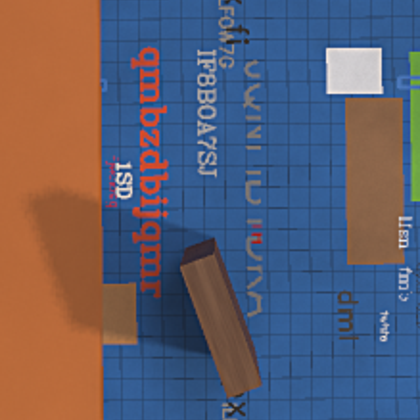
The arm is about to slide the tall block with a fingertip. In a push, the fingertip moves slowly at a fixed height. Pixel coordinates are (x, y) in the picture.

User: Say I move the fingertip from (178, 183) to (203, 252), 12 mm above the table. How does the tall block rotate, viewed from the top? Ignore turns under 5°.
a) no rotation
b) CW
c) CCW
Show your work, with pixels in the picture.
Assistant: In the picture, it goes mostly down.
The center of mass is at (220, 310). Projected to the push's height, it's at (220, 300).
The push's line passes through the center of mass.
Pushing down, through the center of mass, slides it with almost no turn.
Answer: a
